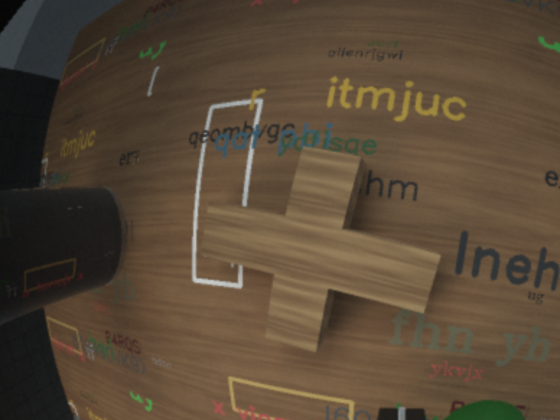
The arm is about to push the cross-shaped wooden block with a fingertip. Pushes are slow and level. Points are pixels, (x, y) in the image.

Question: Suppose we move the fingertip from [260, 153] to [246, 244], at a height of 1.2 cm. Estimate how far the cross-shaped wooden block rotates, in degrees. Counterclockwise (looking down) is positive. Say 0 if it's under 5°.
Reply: 23
